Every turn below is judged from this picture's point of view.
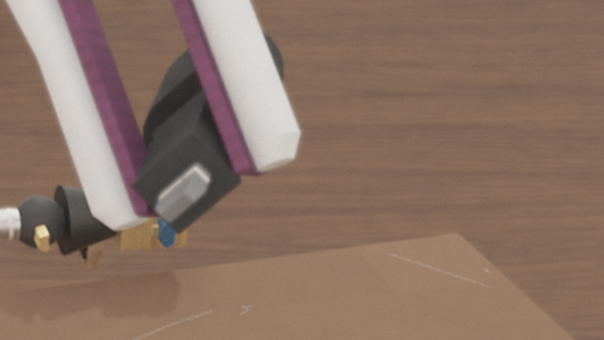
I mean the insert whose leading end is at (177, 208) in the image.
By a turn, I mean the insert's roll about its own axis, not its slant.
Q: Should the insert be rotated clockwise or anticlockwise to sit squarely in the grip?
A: Clockwise
